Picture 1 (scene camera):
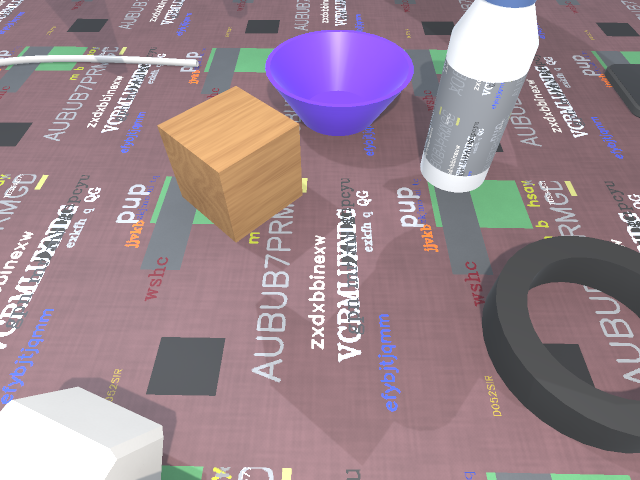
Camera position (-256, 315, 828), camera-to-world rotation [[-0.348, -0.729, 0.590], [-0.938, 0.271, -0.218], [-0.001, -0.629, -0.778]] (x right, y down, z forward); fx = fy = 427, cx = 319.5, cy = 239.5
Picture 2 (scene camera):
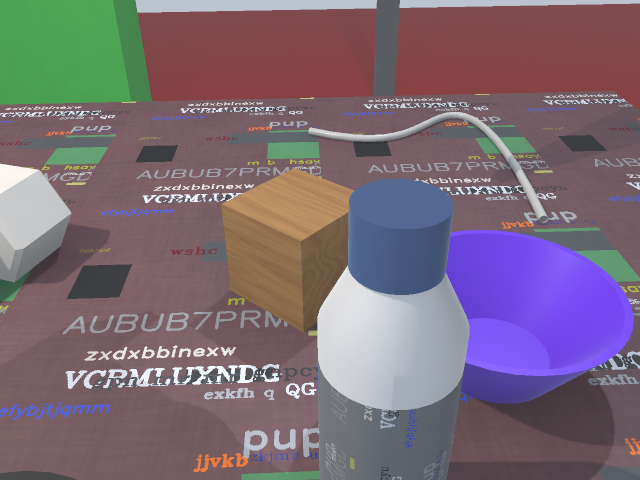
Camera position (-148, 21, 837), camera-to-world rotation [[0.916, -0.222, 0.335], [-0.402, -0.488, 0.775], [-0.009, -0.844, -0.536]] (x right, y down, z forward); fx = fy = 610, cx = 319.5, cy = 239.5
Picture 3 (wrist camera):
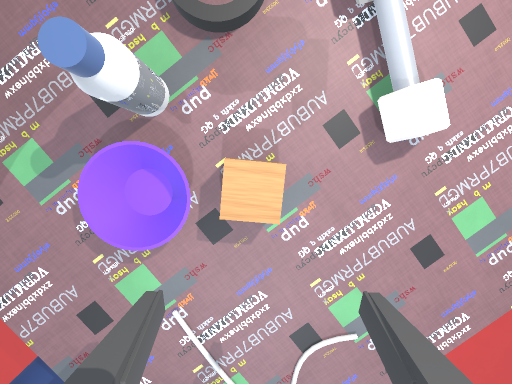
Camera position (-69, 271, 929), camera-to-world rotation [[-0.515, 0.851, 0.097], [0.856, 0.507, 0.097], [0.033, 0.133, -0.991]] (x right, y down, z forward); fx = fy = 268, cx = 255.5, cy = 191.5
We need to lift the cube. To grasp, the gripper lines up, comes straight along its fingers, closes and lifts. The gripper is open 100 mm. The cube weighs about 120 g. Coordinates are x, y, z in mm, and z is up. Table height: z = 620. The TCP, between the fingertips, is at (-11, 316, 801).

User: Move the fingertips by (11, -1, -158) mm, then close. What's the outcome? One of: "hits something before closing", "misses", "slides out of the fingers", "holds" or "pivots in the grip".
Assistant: misses
